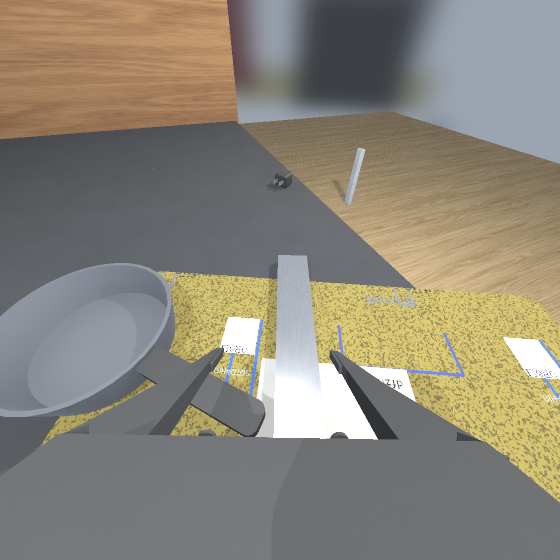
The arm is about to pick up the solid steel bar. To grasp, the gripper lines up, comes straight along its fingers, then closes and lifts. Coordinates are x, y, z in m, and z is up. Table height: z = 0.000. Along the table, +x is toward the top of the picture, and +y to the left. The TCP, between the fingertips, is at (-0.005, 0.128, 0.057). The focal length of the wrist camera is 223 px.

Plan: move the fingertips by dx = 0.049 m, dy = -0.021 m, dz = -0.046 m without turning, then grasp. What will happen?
It's held firmly, and lifts cleanly.

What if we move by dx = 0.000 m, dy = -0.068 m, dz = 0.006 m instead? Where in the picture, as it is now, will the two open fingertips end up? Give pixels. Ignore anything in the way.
(322, 348) and (429, 350)

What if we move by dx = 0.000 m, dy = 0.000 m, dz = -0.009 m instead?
(226, 356) and (326, 359)

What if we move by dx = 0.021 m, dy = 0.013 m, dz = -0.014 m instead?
(215, 334) and (306, 336)

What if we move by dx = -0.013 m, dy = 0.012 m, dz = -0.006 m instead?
(203, 373) and (312, 375)

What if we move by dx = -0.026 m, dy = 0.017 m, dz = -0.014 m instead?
(194, 397) and (305, 399)

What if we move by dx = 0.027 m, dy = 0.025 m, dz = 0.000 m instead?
(197, 317) and (292, 319)

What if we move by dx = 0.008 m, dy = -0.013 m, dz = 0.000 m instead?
(244, 340) and (345, 343)
